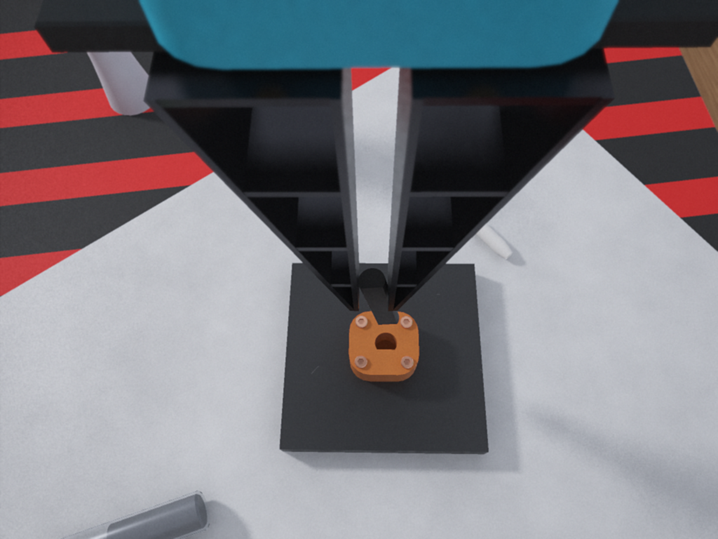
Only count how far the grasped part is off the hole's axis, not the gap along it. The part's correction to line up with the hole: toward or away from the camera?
Toward
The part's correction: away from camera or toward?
Toward the camera.
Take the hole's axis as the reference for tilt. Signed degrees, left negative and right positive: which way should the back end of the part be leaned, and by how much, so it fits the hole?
+10°
